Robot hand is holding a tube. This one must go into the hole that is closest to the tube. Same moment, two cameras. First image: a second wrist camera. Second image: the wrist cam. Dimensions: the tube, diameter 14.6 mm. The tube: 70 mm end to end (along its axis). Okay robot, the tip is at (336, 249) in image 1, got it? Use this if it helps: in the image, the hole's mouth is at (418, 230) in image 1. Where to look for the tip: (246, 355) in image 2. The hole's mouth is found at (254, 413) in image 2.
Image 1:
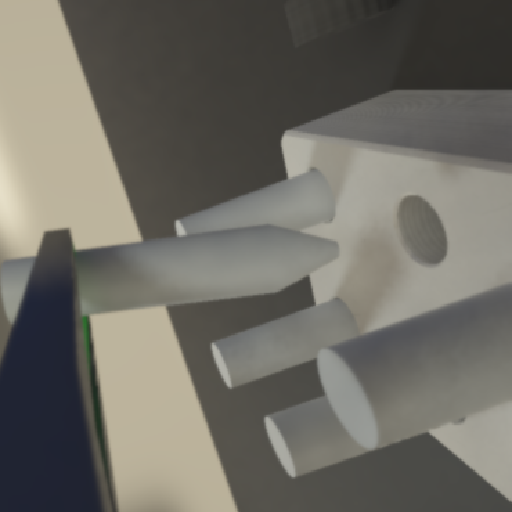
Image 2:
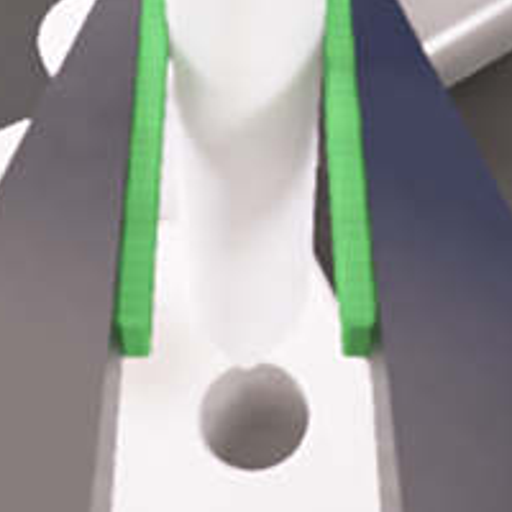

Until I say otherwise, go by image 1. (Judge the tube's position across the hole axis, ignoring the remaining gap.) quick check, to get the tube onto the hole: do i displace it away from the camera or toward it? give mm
toward the camera, 0.9 mm

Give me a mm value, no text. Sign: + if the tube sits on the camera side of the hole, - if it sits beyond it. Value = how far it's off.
-0.9

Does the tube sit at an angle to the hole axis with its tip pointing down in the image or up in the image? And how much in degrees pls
down, 13°

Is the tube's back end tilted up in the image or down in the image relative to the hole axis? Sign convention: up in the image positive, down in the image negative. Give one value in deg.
13

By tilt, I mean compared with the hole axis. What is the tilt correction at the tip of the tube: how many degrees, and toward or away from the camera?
3° away from the camera
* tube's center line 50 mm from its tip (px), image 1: (99, 280)
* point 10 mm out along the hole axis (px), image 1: (371, 247)
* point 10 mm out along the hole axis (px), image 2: (245, 389)
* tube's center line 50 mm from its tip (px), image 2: (246, 78)
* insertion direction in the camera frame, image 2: [0.11, 0.55, 0.83]
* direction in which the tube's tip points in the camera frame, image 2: [0.00, 0.71, 0.70]
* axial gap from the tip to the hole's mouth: 1.63 cm
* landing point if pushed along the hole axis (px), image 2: (259, 397)
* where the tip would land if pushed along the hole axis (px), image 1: (411, 222)

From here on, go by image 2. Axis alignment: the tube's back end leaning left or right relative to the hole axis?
right

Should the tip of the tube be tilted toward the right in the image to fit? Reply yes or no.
yes
